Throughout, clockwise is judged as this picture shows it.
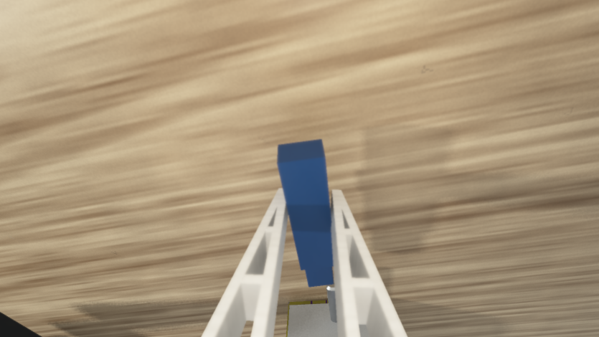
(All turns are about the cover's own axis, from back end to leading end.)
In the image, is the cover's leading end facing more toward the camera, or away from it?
away
